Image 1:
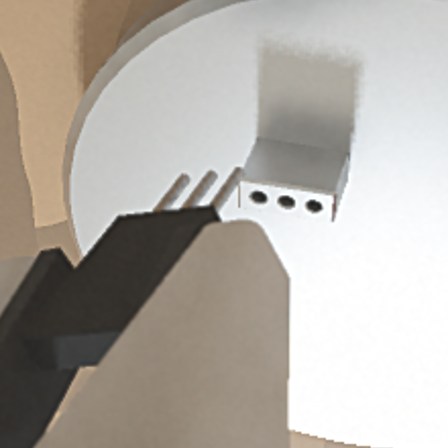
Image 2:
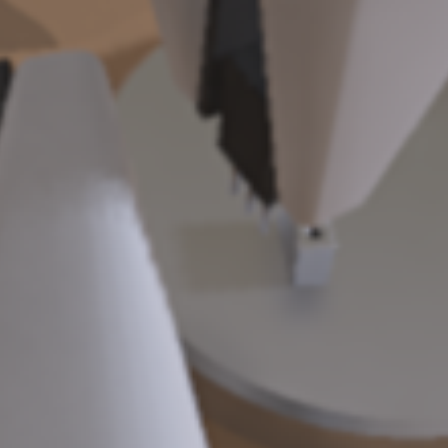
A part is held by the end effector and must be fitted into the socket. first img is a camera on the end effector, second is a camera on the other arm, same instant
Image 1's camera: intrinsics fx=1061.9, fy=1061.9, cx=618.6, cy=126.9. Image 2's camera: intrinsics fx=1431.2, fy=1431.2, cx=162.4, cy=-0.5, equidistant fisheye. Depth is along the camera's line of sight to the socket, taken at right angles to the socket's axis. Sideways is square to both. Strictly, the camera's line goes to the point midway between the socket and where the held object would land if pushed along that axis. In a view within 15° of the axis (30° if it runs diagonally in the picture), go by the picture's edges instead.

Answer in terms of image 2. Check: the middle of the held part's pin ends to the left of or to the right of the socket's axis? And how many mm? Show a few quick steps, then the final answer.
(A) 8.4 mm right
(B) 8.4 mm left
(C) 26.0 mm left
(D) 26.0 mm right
Leading end at (248, 210), socket at (309, 213)
Gap along the axis ≈ 9.4 mm
Pushed straight in, it lands at (241, 254)
Its miss has a component of 59.6 px to the left
Scale that way ≈ 7.09 px/mm
Offset = 59.6 / 7.09 = 8.4 mm
So: B
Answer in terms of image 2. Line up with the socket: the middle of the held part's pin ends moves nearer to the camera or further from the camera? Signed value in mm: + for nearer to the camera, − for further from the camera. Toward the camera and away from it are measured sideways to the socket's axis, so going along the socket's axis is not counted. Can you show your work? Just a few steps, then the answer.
Image 2: leading end at (248, 210), socket at (309, 213)
Image 1: leading end at (212, 175), socket at (286, 202)
Let g be the gap along the axis, d the offset away from image 2's camera, and s the offset to the right in image 2
s ≈ -8.4 mm
In image 2 it looks -1.2 mm out along the axis: 0.66 g + 0.75 d + 0.02 s = -1.2
In image 1 it looks -8.8 mm across the axis (right is positive): 1.0 d - 0.09 s = -8.8
Solving: g = 9.3 mm, d = -9.6 mm
So: -9.6
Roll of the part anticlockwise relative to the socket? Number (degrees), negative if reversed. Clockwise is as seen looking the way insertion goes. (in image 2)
25
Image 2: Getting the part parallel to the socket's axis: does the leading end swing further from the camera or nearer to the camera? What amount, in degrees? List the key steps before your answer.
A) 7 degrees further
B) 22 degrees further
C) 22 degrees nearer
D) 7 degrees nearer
If it were straight, the part would be seen about 41° from end-on
It's seen about 34° from end-on
Its tail end leans 41 - 34 = 7° nearer to the camera, so its leading end points further from the camera
So: D
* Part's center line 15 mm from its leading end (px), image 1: (149, 259)
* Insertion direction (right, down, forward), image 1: [0.00, -0.60, 0.80]
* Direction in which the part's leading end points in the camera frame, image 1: [0.11, -0.54, 0.83]
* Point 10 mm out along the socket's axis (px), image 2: (319, 167)
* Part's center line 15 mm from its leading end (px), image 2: (259, 144)
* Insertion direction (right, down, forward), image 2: [-0.06, 0.75, 0.66]
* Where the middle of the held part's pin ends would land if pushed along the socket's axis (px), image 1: (235, 126)
